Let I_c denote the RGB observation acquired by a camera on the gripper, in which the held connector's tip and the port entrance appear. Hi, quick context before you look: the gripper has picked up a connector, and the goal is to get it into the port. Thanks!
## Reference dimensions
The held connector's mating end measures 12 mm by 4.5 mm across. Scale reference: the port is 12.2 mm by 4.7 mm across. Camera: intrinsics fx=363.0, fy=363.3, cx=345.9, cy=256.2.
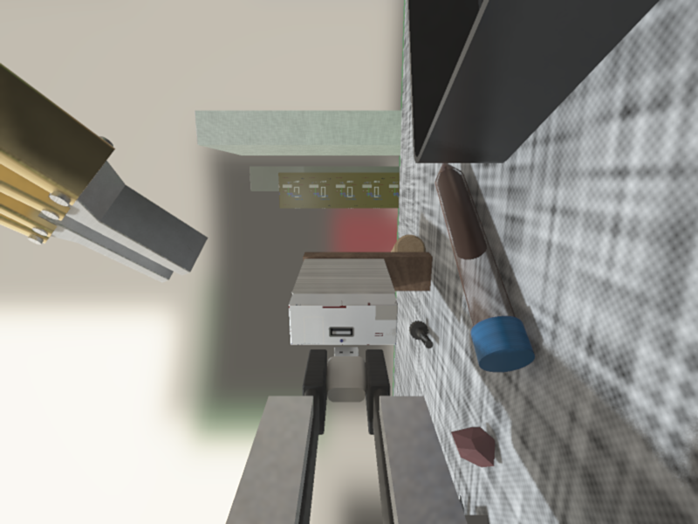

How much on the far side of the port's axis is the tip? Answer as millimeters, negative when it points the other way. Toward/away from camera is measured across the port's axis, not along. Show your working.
Tip at (346, 350), port at (341, 331)
Gap along the axis ≈ 7.7 mm
Pushed straight in, it lands at (346, 343)
Its miss has a component of 11.3 px farther from the camera
Scale that way ≈ 1.67 px/mm
Offset = 11.3 / 1.67 = 6.8 mm
Answer: 6.8
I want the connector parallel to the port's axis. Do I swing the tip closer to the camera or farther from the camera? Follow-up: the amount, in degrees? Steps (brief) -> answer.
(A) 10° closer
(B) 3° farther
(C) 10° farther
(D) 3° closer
Tip at (346, 350)
30 mm back along its center line: (346, 384)
If it were straight, that would be at (346, 387)
The difference has a component of 3.0 px closer to the camera
At about 1.95 px/mm, that's 3.0 / 1.95 = 1.5 mm
Its tail end leans asin(1.5 / 30) = 3° that way, so its tip points farther from the camera
Answer: D
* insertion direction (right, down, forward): [0.00, -0.29, 0.96]
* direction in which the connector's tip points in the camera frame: [0.00, -0.24, 0.97]
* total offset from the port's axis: 7.3 mm
